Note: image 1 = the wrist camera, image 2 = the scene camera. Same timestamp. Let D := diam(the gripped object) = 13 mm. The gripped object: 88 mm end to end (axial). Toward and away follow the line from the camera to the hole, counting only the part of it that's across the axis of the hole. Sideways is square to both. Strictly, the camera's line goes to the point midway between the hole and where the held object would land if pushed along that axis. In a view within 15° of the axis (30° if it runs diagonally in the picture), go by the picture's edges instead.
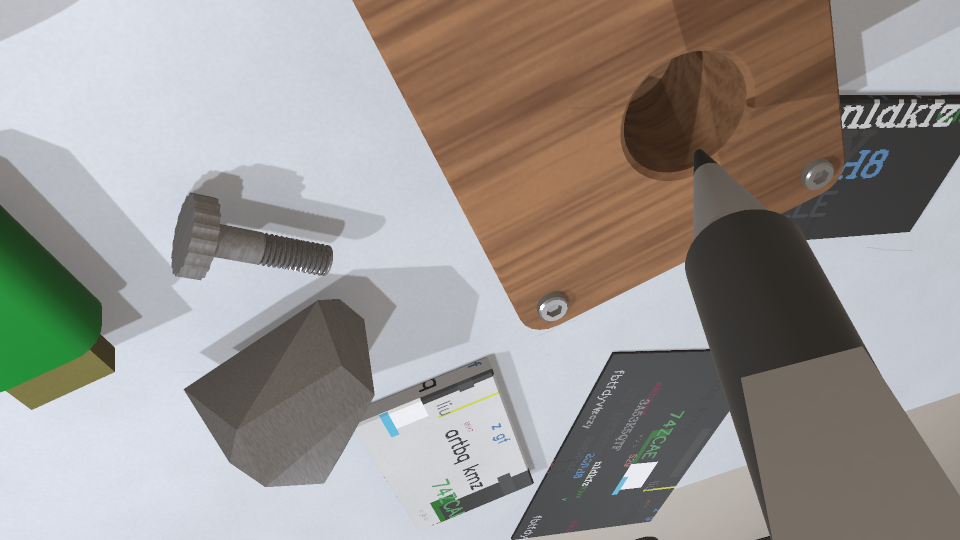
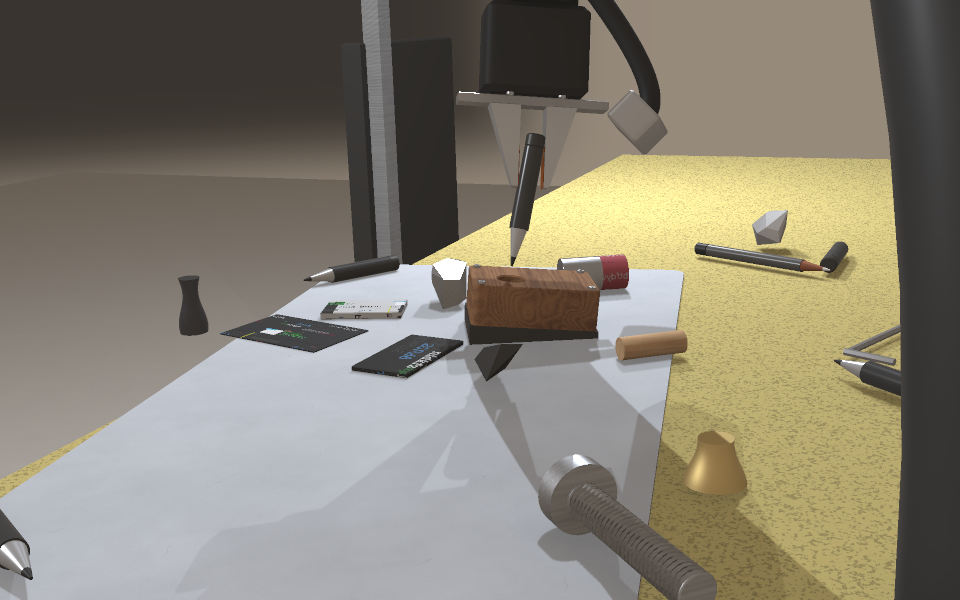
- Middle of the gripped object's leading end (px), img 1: [699, 153]
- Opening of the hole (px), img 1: [688, 117]
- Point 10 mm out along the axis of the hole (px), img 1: [723, 151]
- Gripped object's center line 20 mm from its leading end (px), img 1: [734, 235]
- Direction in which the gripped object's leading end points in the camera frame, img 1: [0.01, -0.59, 0.81]
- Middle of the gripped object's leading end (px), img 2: [511, 266]
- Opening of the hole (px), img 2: [511, 278]
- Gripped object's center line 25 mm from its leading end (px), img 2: [518, 228]
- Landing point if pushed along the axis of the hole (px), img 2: [510, 277]
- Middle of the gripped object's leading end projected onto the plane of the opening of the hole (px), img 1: [673, 127]

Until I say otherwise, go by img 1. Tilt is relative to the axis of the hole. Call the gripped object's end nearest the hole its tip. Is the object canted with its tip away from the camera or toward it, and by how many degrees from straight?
Tip away from the camera, 13°

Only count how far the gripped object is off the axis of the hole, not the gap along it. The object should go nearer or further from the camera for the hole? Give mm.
Further, 0.7 mm.

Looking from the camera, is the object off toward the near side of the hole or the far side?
Near side

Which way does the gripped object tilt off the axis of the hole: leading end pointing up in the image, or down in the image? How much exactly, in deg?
10 deg up

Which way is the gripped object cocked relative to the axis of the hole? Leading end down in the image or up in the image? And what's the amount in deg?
10 deg up

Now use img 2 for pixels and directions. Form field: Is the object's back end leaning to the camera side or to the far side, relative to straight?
The back end leans 15° to the far side.
